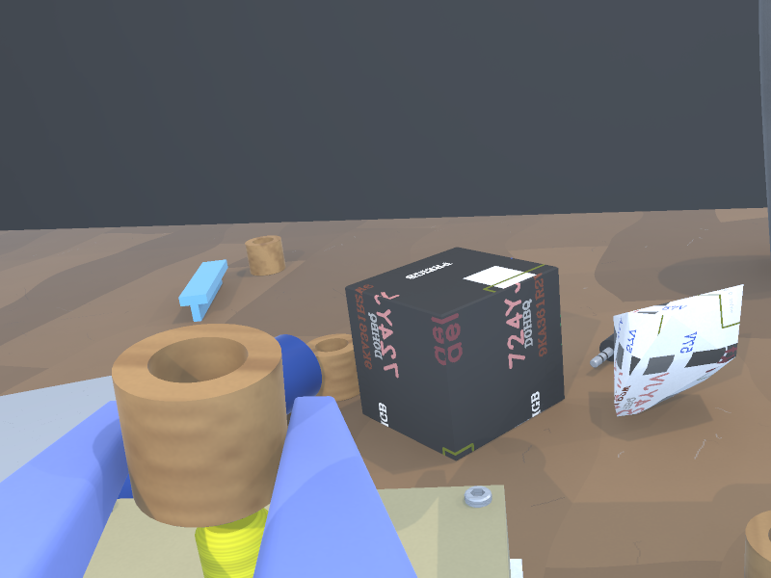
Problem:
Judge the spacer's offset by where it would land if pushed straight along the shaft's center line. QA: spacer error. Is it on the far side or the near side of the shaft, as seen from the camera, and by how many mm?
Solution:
Far side, 1.1 mm

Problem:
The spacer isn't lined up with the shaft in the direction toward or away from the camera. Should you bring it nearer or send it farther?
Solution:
Nearer

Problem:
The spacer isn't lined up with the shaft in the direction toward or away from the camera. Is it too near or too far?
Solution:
Too far

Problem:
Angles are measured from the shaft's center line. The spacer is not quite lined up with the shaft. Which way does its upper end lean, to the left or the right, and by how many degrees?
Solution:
To the right, 4°

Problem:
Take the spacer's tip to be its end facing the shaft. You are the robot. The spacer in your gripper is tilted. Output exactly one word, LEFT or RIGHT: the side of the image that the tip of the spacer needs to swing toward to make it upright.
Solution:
RIGHT

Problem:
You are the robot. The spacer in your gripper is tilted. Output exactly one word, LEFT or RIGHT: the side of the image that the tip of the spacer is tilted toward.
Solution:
LEFT

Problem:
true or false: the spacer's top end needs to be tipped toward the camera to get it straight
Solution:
false

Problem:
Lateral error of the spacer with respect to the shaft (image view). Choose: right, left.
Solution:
Left

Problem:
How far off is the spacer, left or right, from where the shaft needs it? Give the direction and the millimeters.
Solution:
1.3 mm left

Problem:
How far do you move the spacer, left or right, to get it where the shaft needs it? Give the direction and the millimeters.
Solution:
1.3 mm right
